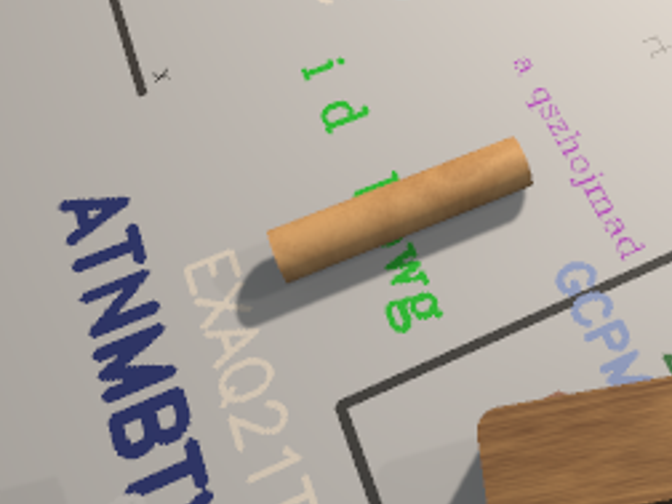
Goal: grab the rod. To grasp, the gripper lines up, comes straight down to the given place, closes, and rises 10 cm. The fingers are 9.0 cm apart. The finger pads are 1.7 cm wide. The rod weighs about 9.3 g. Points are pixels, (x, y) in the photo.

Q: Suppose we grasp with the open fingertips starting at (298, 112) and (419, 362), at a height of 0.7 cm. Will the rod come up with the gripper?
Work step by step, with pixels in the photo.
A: Way in: clear.
The fingers overlap it by 0.9 cm from their tips.
Width at the pads: 1.6 cm
Once gripped, the pads press on it head-on.
Weight: about 9.3 g
Center of mass: (403, 207), 1.5 cm horizontally from the middle of where it's gripped
The pads can hold that.
Answer: Yes.
